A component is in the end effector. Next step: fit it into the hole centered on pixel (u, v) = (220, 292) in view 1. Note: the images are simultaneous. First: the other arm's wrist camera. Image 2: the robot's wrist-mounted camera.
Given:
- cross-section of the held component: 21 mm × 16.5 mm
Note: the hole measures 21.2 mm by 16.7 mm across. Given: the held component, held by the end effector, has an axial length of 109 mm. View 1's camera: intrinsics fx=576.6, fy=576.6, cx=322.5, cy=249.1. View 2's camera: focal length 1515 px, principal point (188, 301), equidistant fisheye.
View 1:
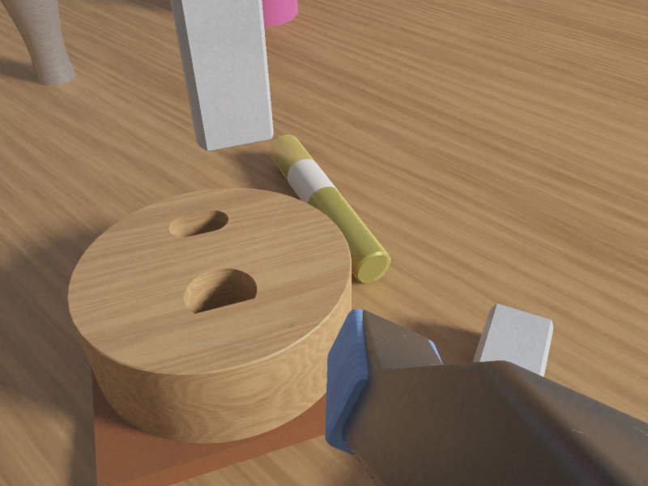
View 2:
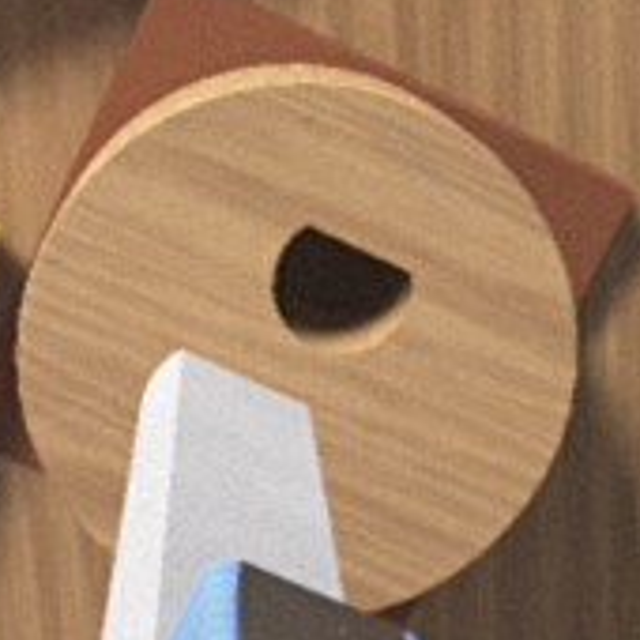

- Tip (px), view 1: (235, 136)
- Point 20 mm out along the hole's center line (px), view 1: (210, 238)
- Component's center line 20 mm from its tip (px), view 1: (225, 64)
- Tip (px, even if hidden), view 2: (224, 418)
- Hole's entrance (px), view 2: (342, 284)
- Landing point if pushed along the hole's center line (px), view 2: (224, 336)
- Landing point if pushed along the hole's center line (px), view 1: (250, 252)

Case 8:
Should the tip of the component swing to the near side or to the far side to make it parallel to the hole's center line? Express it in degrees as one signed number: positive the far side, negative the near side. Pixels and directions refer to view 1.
0

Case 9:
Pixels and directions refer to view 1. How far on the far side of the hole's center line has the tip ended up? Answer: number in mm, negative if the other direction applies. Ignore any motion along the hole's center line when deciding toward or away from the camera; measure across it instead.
16.1

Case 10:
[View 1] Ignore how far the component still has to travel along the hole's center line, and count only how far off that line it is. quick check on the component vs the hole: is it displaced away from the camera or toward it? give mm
away from the camera, 16.1 mm

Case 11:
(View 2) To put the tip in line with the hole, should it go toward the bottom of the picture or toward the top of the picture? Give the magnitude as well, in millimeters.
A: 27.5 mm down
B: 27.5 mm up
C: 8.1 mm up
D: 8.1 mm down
C
